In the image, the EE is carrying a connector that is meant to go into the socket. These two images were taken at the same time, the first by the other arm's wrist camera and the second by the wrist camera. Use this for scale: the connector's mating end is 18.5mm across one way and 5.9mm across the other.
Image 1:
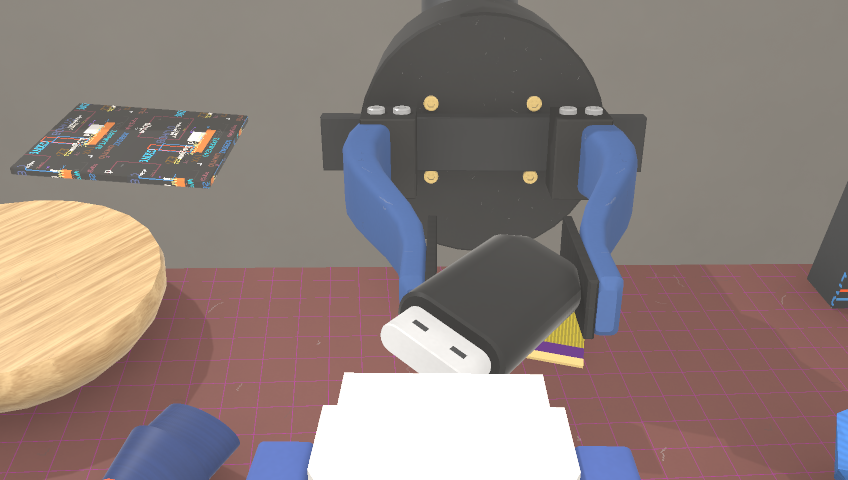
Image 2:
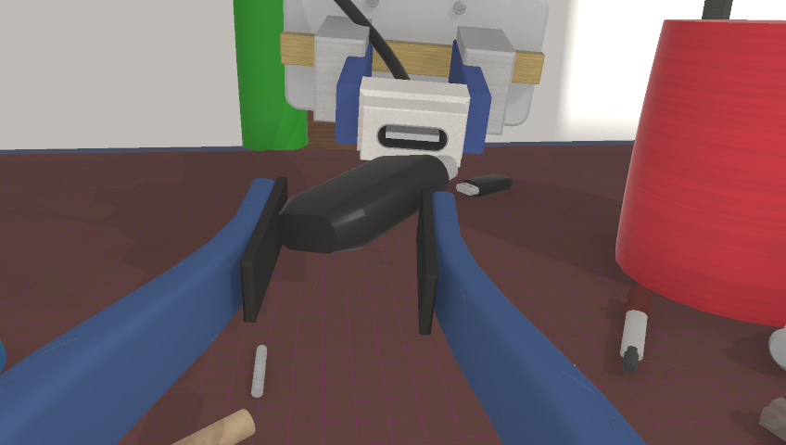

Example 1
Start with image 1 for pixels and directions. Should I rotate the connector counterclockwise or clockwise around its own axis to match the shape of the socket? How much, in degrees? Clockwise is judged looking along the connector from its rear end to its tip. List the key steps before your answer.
Across its tip, its midline runs from (380, 331) to (465, 393)
Matched to the socket, that would run from (379, 344) to (468, 379)
So it's rolled about 19° counterclockwise
=> Clockwise, 19°

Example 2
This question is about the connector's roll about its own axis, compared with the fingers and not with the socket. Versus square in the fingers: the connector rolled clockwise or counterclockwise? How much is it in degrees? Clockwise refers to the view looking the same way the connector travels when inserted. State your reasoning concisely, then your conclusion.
Across its tip, its midline runs from (380, 331) to (465, 393)
Square in the fingers, that would run from (379, 344) to (468, 379)
So it's rolled about 18° counterclockwise
=> Counterclockwise, 18°

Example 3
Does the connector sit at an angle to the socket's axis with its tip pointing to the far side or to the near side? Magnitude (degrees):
Far side, 2°

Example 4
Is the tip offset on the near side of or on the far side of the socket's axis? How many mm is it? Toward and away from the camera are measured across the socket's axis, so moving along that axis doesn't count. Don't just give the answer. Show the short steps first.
Image 1: tip at (422, 361), socket at (442, 417)
Image 2: tip at (426, 167), socket at (412, 137)
Let g be the gap along the axis, d the offset away from image 1's camera, and s the offset to the right in image 1
s ≈ -3.5 mm
In image 1 it looks 9.1 mm out along the axis: 0.6 g - 0.8 d - 0.02 s = 9.1
In image 2 it looks 7.3 mm out along the axis: 0.37 g + 0.92 d - 0.08 s = 7.3
Solving: g = 16.4 mm, d = 1.0 mm
=> Far side, 1.0 mm

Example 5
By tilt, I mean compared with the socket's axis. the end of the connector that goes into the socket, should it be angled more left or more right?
right

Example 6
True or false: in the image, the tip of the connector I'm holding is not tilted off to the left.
False

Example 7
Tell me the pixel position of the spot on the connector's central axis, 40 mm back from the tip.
(533, 272)

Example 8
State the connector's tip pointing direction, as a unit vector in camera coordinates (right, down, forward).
[-0.57, 0.34, -0.74]

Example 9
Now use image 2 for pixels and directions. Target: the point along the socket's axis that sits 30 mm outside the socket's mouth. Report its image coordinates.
(413, 186)

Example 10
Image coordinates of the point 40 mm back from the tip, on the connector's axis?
(320, 224)

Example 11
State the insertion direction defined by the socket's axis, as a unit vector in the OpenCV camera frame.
[0.02, -0.50, 0.87]

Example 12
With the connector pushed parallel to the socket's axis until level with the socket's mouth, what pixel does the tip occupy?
(424, 142)

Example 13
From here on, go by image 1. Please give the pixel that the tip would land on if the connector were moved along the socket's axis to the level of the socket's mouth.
(419, 422)
